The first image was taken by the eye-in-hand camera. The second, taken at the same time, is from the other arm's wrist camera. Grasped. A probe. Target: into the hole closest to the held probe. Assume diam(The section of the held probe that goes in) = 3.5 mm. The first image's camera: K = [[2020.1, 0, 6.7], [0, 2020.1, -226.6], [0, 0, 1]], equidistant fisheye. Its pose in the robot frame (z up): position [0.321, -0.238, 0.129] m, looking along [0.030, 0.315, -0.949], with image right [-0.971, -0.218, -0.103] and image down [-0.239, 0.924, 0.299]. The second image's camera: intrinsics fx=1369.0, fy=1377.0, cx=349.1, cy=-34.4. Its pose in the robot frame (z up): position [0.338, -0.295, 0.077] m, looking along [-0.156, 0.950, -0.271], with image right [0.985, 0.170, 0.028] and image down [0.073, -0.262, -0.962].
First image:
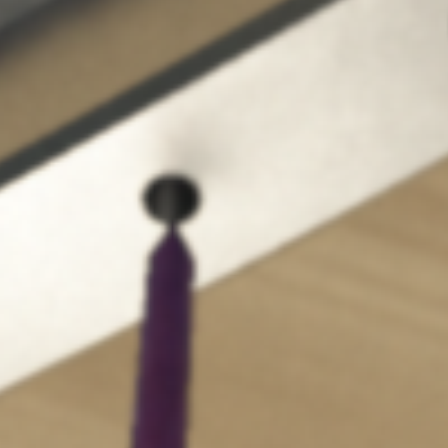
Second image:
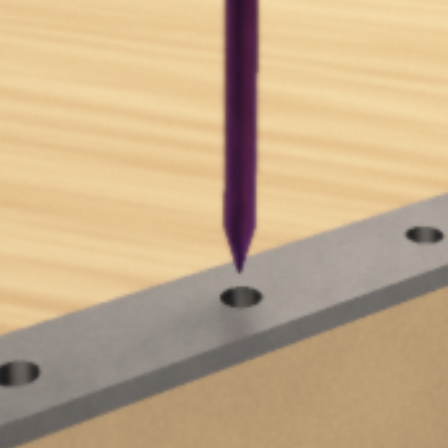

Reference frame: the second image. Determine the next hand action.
It's lined up and straight, so slide it straight in.
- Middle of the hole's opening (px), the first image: (171, 199)
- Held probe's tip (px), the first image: (173, 224)
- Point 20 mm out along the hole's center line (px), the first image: (161, 355)
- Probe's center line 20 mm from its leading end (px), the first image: (163, 385)
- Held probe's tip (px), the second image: (239, 271)
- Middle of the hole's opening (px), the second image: (241, 297)
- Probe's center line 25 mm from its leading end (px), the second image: (241, 47)
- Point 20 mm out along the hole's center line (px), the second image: (242, 120)
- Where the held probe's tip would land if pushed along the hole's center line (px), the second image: (239, 295)
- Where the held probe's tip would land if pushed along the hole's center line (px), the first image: (174, 204)
